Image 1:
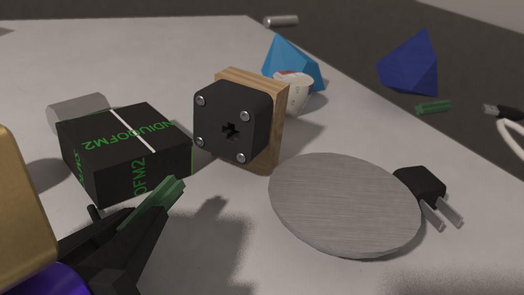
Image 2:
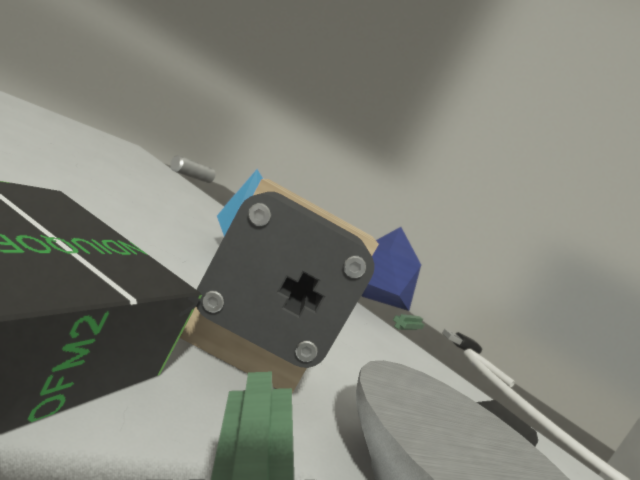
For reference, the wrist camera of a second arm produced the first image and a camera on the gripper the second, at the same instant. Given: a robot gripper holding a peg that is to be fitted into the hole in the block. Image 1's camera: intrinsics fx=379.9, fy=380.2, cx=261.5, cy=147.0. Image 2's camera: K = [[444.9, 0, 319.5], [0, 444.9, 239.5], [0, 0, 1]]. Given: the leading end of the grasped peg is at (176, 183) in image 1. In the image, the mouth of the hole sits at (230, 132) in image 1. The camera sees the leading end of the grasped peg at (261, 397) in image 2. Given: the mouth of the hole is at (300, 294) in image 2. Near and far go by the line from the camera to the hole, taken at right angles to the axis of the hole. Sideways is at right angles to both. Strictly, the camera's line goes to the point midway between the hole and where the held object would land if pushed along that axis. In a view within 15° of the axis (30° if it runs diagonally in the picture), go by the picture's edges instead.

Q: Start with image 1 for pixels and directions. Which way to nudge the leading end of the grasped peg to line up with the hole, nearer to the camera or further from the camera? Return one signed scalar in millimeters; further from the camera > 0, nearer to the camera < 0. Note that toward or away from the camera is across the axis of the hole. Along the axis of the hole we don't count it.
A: -6
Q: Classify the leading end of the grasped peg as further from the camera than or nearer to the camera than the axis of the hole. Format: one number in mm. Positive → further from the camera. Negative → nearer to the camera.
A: 6
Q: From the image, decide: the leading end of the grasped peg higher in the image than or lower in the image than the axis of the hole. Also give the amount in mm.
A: 4 mm lower
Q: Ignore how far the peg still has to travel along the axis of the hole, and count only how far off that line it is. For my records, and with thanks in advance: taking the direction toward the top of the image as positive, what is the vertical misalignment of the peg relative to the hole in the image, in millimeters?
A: -4 mm
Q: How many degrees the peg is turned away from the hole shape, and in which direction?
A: 29° counterclockwise
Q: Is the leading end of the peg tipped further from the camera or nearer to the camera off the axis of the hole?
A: Further
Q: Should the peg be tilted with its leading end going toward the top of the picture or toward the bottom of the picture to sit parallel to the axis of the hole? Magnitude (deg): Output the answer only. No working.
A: 7° down
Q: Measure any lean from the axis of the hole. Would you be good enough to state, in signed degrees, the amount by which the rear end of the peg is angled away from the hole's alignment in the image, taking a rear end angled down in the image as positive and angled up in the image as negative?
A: +7°
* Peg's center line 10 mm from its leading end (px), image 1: (164, 196)
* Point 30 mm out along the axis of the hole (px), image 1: (197, 157)
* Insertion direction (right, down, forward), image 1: [0.47, -0.43, 0.77]
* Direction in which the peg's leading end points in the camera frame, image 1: [0.35, -0.50, 0.79]
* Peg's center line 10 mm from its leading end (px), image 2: (257, 438)
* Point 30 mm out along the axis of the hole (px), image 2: (292, 334)
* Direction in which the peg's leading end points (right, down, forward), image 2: [-0.08, -0.23, 0.97]
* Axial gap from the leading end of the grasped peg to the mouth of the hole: 45 mm
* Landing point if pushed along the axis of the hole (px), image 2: (284, 315)
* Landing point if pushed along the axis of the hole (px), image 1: (228, 142)
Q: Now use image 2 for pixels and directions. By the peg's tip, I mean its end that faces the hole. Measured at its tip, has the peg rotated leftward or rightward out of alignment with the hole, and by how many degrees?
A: Leftward, 6°
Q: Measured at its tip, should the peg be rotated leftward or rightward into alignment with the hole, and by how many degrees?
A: Rightward, 6°
